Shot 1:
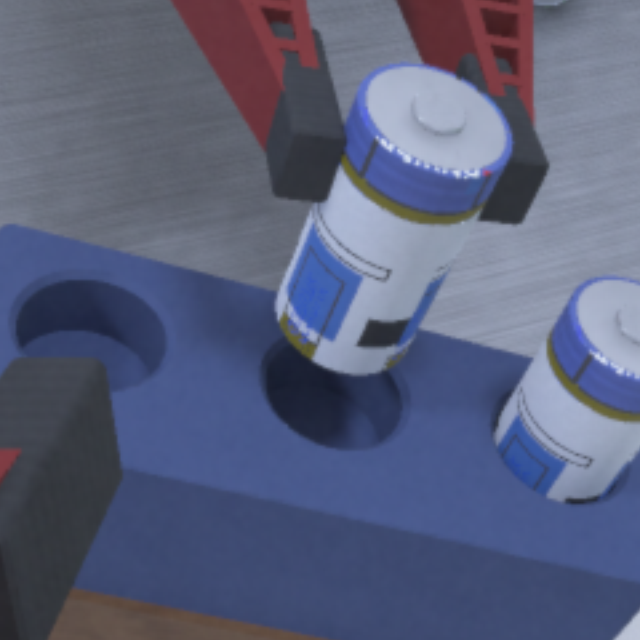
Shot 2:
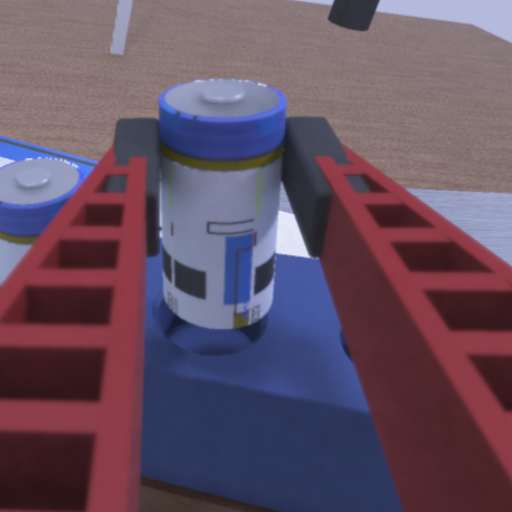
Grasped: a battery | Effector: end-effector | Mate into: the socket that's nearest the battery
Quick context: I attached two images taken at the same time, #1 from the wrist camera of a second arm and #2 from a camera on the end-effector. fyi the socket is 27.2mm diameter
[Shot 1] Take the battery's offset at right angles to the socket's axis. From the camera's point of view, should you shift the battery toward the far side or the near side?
The near side
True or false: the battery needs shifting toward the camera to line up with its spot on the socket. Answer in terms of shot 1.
True
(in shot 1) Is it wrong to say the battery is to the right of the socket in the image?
Yes
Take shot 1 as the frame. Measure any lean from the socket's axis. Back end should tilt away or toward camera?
away
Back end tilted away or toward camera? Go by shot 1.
toward
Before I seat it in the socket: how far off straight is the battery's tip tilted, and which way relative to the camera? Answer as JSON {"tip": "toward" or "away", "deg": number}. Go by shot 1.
{"tip": "away", "deg": 2}
